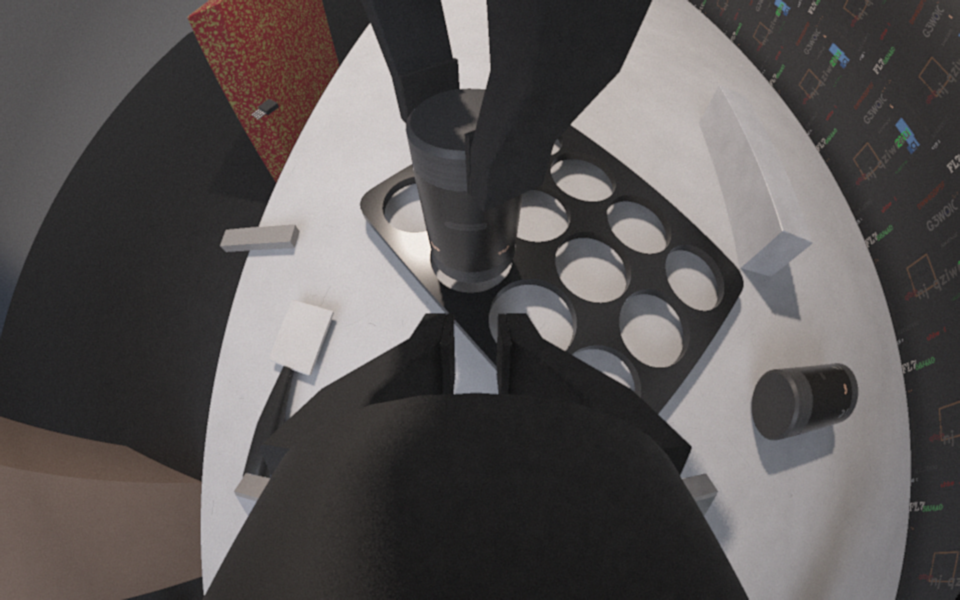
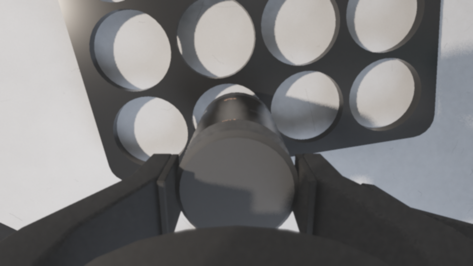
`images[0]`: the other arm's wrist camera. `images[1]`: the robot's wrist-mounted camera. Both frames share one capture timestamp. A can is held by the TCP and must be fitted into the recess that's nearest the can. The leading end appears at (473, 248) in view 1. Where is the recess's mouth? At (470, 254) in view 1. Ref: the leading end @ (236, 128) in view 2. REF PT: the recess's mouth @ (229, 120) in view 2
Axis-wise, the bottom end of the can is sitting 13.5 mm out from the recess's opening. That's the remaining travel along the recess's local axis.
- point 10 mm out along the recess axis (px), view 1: (470, 245)
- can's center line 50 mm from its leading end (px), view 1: (470, 180)
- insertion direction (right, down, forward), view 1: [-0.01, 0.41, 0.91]
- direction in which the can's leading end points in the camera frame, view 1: [0.02, 0.45, 0.89]
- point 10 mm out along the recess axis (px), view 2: (229, 124)
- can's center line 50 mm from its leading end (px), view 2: (236, 158)
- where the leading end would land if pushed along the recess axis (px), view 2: (235, 122)
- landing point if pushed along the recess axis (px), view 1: (473, 261)
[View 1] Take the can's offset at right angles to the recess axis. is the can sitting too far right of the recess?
yes
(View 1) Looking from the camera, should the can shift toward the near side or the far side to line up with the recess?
Far side
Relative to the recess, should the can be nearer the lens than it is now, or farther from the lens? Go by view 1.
Farther
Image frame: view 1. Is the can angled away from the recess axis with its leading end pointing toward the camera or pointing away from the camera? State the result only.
toward
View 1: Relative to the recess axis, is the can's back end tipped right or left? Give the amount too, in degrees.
left, 1.3 deg
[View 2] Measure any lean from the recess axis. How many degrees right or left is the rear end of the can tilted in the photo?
3.0° left.
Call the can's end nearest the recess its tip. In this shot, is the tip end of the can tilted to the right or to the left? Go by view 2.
It's tilted to the right.
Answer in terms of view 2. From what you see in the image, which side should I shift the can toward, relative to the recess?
The left
